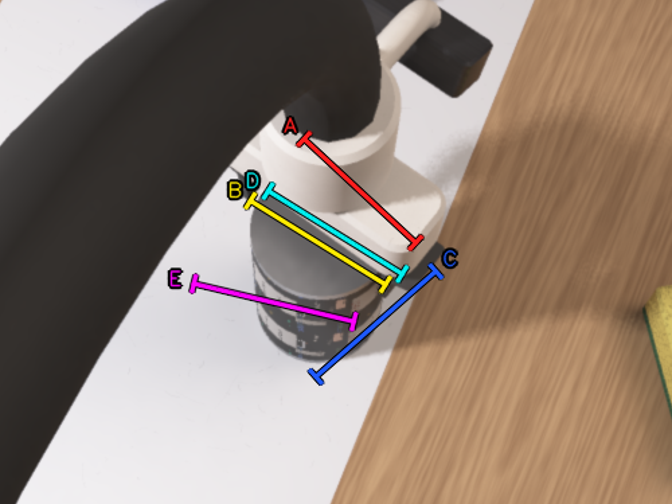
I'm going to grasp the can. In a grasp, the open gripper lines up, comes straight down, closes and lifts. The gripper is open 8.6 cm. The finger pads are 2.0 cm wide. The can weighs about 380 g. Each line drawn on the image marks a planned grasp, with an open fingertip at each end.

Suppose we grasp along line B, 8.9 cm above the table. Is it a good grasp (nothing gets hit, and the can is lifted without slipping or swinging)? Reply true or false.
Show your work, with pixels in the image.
Open fingertips: (250, 200) and (385, 284)
Way in: clear.
The fingers overlap it by 2.1 cm from their tips.
Width at the pads: 7.3 cm
Once gripped, the pads press on it head-on.
Weight: about 380 g
Center of mass: (320, 269), 0.1 cm horizontally from the middle of where it's gripped
The pads can hold that.
Answer: true
